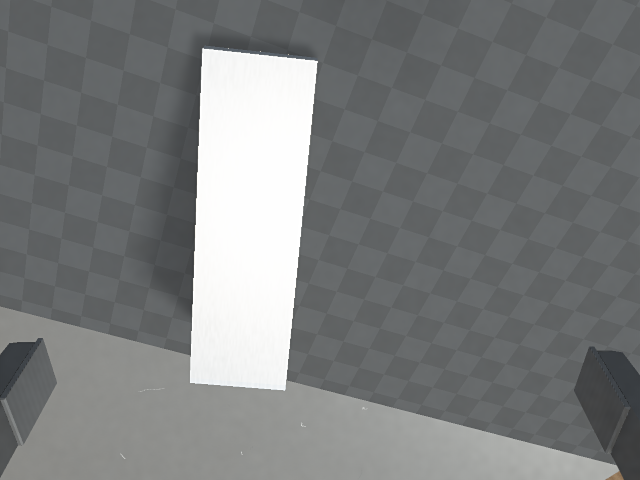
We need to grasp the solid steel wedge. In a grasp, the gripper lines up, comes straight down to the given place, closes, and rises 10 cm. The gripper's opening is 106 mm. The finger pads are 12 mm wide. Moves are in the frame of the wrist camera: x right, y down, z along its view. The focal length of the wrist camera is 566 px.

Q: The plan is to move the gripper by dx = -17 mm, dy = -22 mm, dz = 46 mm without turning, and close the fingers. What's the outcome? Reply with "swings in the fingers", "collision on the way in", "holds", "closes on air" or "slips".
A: holds
